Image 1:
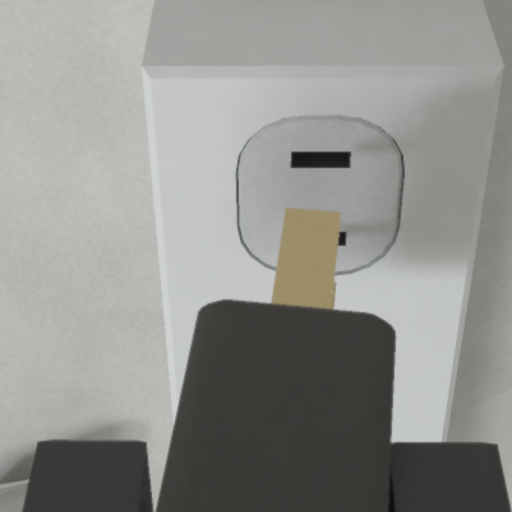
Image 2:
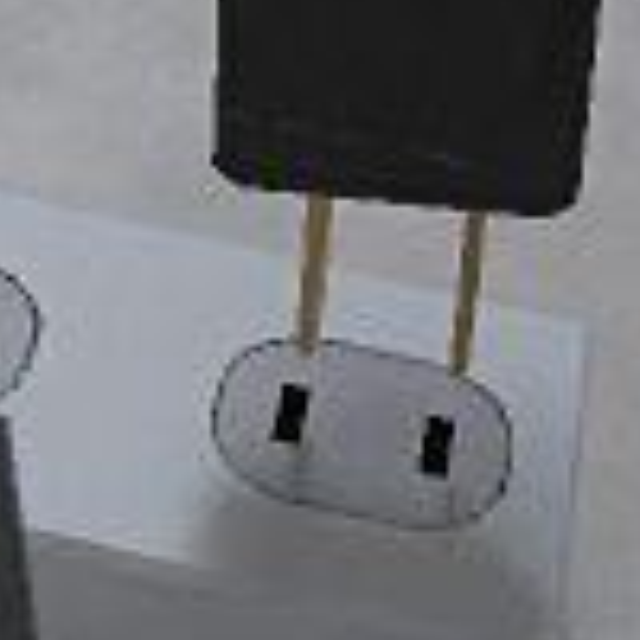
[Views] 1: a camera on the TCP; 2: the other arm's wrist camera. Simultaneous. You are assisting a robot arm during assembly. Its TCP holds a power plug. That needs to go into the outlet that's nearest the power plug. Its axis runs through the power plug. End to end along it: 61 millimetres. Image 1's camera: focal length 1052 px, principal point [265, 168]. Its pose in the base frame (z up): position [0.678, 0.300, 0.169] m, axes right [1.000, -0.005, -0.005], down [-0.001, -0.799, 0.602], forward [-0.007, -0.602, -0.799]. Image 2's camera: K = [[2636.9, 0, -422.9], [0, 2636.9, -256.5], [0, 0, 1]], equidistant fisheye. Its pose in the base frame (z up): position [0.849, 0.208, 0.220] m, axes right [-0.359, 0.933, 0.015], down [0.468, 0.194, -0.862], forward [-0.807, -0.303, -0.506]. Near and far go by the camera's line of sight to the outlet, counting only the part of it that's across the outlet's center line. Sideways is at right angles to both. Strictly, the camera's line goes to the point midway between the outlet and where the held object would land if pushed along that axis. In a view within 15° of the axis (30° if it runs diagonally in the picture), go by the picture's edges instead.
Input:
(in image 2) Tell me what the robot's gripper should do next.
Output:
Swing the power plug's tail end 8 degrees right and 6 degrees toward the camera, pivoting on its tip. Move the power plug 1.2 mm toward the camera. Then slide it straight in.
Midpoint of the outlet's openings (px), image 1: [319, 200]
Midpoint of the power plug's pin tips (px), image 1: [312, 248]
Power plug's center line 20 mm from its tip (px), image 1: [294, 391]
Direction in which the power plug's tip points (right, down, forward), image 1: [0.12, -0.70, 0.70]
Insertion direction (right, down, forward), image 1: [0.01, -0.60, 0.80]
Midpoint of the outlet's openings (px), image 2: [364, 430]
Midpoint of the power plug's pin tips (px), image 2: [385, 344]
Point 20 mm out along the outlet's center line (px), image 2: [413, 251]
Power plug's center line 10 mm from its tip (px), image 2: [395, 241]
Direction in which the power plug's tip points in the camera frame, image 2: [0.07, 0.93, 0.36]
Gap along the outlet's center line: 8.8 mm
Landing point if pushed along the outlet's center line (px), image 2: [364, 420]
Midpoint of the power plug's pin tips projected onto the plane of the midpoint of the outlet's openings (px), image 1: [309, 201]
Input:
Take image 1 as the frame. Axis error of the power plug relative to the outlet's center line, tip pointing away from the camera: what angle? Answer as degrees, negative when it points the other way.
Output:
-8
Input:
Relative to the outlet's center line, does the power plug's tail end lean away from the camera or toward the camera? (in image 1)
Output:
Away
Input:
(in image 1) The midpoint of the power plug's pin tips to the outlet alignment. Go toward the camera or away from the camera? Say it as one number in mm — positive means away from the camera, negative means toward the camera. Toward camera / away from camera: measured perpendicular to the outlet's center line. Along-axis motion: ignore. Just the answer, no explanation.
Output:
-0.1
